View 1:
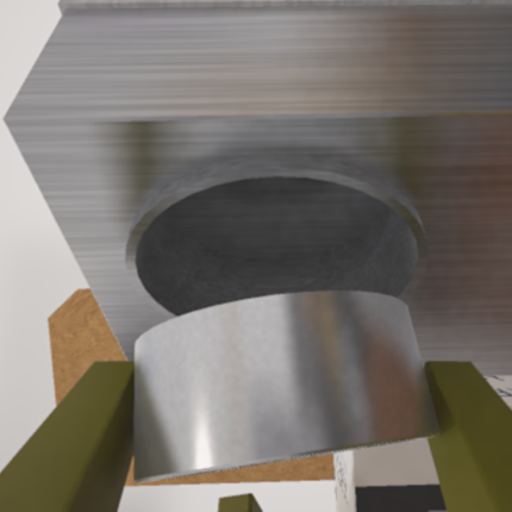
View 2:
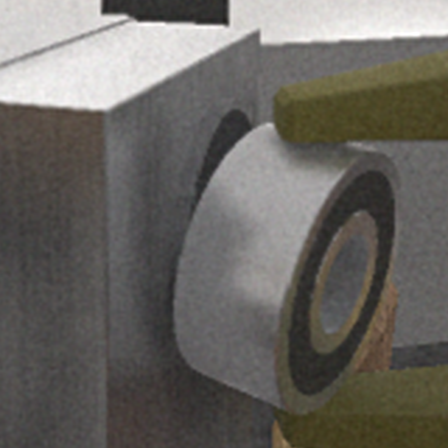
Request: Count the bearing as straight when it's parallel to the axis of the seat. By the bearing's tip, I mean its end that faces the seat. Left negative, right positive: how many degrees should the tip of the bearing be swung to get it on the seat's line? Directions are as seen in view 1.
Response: 6°

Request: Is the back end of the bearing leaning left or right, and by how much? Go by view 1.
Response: Right, 6°

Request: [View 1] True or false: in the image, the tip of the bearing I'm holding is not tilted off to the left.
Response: False

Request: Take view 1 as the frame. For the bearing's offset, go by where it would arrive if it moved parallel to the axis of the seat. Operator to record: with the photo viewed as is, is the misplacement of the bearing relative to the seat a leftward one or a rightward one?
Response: Leftward

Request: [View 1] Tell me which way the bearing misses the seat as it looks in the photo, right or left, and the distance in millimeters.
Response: Left, 1 millimeter

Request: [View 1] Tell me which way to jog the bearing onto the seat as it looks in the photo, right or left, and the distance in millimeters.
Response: Right, 1 millimeter

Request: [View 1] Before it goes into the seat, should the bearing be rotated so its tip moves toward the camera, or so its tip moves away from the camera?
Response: It should be rotated so its tip moves away from the camera.

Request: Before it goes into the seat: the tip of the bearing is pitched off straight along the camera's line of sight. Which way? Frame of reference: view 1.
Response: Toward the lens

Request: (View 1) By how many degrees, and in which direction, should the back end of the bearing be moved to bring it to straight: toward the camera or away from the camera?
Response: 14°, toward the camera

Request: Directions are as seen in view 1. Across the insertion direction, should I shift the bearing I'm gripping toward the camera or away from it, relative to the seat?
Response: I should shift it toward the camera.

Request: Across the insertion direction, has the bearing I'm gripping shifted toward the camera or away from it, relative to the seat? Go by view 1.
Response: It has shifted away from the camera.

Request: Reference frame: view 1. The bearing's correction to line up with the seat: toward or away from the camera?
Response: Toward
